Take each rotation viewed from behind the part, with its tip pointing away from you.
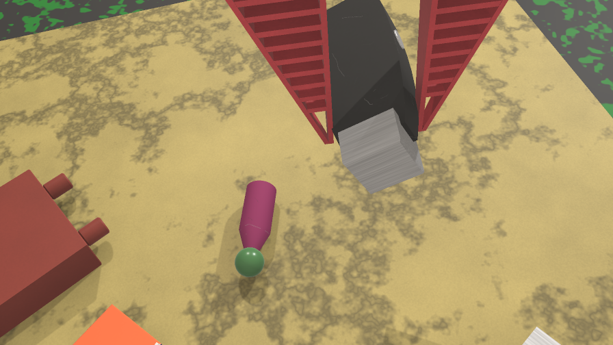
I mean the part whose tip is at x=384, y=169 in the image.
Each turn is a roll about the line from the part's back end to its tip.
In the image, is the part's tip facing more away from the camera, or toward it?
Toward

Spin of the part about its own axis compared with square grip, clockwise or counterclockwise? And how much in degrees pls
Clockwise, 27°

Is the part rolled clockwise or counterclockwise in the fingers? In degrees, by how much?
Clockwise, 27°
